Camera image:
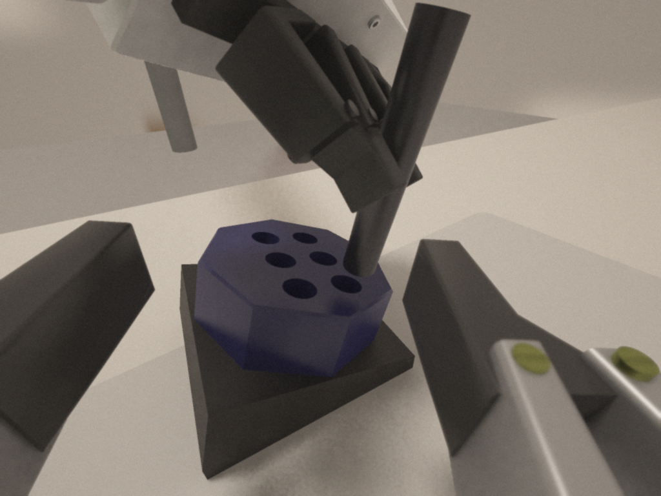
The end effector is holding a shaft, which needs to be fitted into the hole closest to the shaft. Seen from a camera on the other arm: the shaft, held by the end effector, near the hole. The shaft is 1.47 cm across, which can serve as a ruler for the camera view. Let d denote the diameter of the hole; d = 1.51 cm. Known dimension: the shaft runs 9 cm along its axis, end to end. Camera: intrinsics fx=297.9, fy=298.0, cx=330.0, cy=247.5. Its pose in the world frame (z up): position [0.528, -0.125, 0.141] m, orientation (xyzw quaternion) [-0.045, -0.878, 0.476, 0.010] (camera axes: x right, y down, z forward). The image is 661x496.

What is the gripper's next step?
Tilt the shaft's back end 13.2° further from the camera, pivoting on its tip. Shift the shaft 3 mm to the left and 1 mm further from the camera. Then guide it straight in.
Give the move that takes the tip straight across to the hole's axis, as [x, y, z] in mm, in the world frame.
[2.4, -1.9, 0.4]
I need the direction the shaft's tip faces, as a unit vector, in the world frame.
[0.20, -0.10, -0.97]
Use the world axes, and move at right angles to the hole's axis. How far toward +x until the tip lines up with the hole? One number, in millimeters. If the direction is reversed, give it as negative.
+2
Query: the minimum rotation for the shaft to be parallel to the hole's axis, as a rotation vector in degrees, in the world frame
[12, -4, 3]
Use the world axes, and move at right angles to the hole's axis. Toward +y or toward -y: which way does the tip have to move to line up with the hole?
-y
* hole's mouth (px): (346, 283)
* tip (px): (358, 265)
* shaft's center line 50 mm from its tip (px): (394, 157)
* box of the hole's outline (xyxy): [330, 274, 361, 293]
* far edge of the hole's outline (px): (348, 276)
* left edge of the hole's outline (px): (330, 278)
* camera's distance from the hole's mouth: 13.9 cm
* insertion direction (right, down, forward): [-0.24, 0.88, 0.41]
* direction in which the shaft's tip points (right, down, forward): [-0.18, 0.77, 0.61]
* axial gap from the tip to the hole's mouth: 11 mm
